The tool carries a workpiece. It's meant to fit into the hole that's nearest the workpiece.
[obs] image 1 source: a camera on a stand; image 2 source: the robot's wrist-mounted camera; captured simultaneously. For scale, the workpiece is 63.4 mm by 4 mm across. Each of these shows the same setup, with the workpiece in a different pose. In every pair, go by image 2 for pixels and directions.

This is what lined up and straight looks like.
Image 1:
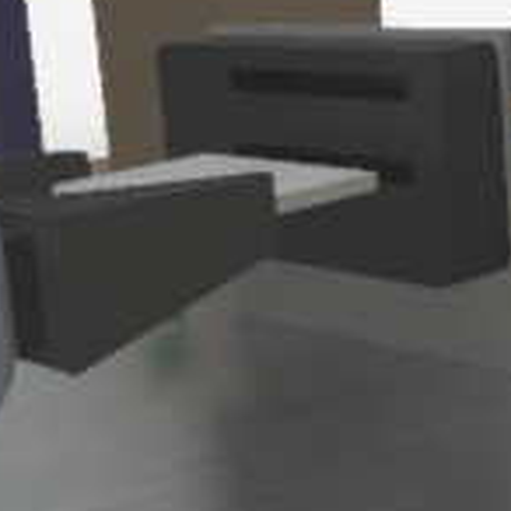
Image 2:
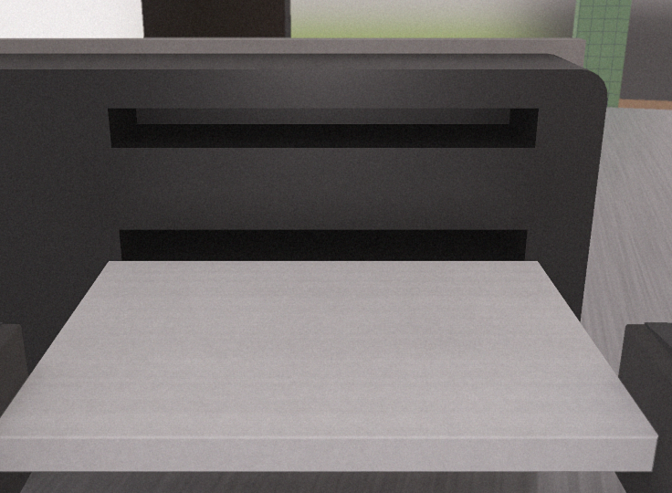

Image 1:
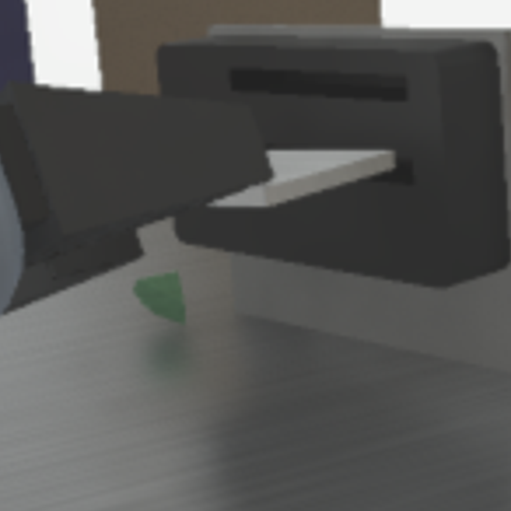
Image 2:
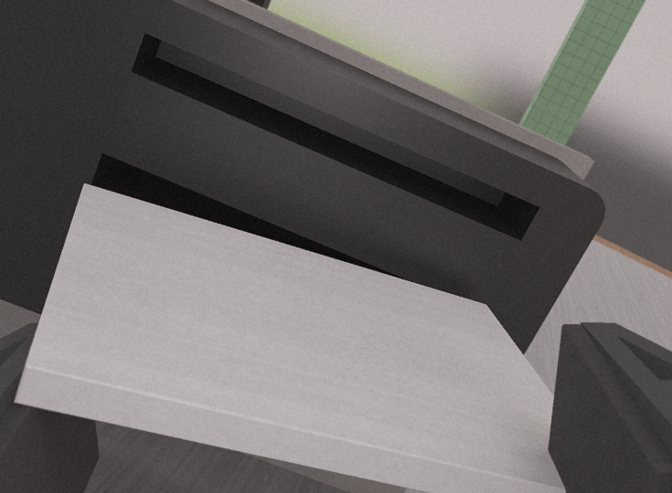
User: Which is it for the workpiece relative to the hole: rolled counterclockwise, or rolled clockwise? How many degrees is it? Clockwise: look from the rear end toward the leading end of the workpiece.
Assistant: 2 deg counterclockwise
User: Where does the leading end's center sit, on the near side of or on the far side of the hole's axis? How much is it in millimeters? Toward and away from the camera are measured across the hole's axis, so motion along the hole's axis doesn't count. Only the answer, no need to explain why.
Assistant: 2.4 mm to the near side
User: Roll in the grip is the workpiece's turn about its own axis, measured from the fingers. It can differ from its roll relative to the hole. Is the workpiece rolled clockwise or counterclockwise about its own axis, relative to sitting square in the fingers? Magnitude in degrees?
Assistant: 22 deg clockwise
